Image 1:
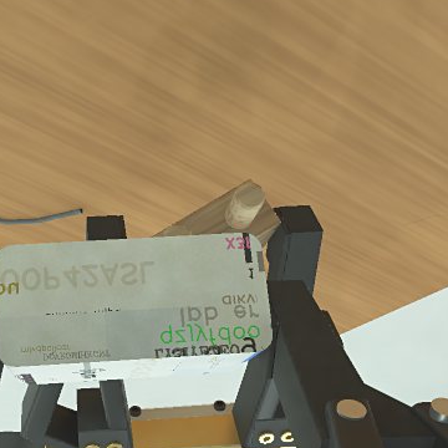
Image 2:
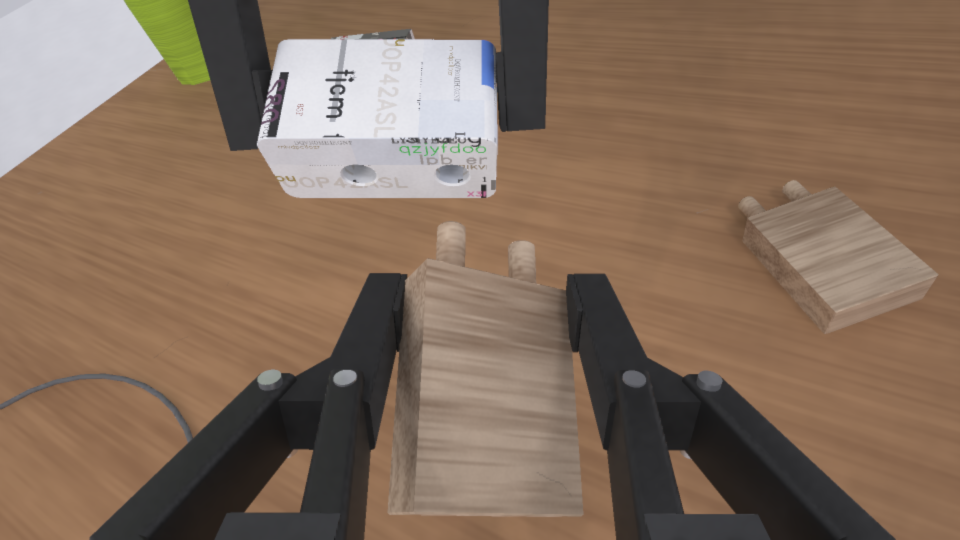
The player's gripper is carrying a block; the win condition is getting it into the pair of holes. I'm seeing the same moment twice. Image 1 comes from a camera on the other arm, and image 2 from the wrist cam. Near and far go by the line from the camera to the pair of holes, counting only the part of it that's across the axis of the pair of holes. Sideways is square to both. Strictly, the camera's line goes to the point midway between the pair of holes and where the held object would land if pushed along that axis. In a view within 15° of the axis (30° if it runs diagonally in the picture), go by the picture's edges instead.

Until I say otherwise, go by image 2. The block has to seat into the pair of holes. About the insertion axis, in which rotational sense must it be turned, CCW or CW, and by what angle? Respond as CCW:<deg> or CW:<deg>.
CCW:28
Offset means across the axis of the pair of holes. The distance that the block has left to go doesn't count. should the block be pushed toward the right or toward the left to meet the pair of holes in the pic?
toward the left
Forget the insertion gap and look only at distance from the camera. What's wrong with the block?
Too far from the camera.
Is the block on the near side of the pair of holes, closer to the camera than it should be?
No
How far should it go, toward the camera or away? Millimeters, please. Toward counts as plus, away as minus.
+25 mm
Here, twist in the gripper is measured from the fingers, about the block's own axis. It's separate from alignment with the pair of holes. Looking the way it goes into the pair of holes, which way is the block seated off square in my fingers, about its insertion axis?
Clockwise
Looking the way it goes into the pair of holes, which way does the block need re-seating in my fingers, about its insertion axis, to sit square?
Counterclockwise
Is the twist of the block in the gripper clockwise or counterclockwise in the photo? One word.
clockwise
